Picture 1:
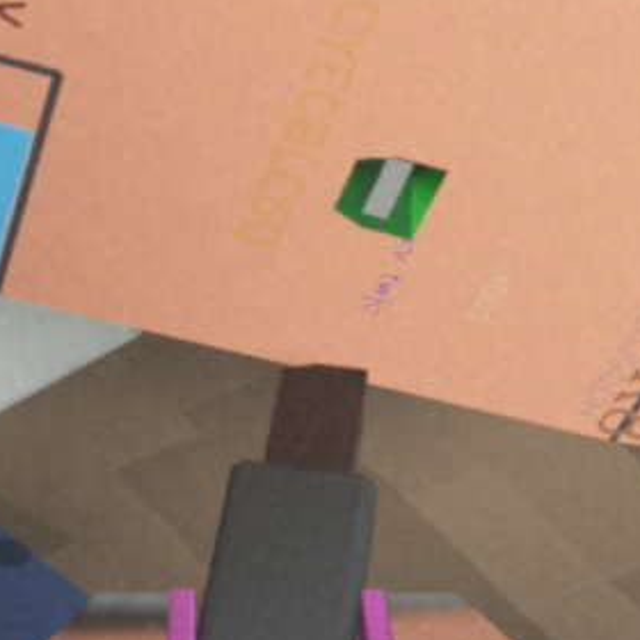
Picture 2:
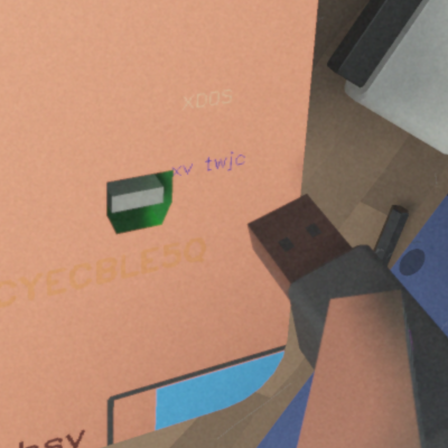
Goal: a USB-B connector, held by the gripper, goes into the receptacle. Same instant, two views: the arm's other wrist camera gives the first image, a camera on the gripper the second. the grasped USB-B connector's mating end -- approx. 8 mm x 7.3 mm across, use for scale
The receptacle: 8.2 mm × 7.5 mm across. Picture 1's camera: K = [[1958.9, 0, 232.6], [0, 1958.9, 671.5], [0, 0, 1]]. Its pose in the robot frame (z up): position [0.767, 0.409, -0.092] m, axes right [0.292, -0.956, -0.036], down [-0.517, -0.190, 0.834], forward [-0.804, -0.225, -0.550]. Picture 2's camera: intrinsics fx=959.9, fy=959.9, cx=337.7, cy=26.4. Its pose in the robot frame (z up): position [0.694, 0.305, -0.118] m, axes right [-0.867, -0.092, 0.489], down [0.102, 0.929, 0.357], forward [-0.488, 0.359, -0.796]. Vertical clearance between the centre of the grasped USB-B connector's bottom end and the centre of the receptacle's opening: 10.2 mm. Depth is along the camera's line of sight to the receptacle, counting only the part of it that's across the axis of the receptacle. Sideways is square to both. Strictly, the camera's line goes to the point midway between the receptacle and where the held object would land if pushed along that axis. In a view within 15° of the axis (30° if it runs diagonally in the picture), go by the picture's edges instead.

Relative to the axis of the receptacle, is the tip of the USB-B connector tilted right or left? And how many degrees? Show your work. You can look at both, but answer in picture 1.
Tip at (323, 393)
20 mm back along its center line: (289, 582)
If it were straight, that would be at (321, 583)
The difference has a component of 32.1 px left
At about 12.54 px/mm, that's 32.1 / 12.54 = 2.6 mm
Its tail end leans asin(2.6 / 20) = 7° that way, so its tip points right
Answer: Right, 7°
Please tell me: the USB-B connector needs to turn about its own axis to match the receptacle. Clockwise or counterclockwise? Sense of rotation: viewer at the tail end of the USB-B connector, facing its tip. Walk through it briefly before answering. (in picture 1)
Across its tip, its midline runs from (281, 388) to (366, 398)
Matched to the receptacle, that would run from (283, 380) to (363, 406)
So it's rolled about 17° counterclockwise
Answer: Clockwise
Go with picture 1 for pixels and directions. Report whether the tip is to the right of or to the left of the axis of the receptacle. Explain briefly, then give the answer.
Tip at (323, 393), receptacle at (387, 195)
Gap along the axis ≈ 10.2 mm
Pushed straight in, it lands at (325, 305)
Its miss has a component of 62.1 px left
Scale that way ≈ 11.73 px/mm
Offset = 62.1 / 11.73 = 5.3 mm
Answer: Left
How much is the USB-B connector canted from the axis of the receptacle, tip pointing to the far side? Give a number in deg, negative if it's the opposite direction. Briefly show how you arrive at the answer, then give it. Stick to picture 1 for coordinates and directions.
Tip at (323, 393)
20 mm back along its center line: (289, 582)
If it were straight, that would be at (321, 583)
The difference has a component of 0.5 px to the far side
At about 7.39 px/mm, that's 0.5 / 7.39 = 0.1 mm
Its tail end leans asin(0.1 / 20) = 0° that way
Answer: 0
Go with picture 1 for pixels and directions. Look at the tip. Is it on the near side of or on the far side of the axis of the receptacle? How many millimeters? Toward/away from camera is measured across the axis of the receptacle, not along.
Far side, 12.8 mm
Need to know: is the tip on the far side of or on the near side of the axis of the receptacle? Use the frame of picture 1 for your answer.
Far side
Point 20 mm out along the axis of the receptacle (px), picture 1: (389, 377)
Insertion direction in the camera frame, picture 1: [0.04, -0.83, 0.55]
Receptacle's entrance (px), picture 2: (140, 203)
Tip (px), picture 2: (280, 228)
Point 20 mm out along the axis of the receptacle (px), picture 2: (202, 299)
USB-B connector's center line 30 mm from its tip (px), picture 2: (427, 418)
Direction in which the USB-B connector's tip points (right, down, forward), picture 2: [-0.51, -0.46, 0.72]
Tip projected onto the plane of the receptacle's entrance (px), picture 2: (245, 186)
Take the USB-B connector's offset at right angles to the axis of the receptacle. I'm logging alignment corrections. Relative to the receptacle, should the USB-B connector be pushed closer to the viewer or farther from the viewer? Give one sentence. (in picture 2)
It should be pushed closer to the viewer.
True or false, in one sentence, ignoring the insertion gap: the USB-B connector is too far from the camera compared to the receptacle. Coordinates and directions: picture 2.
True, it is too far from the camera.
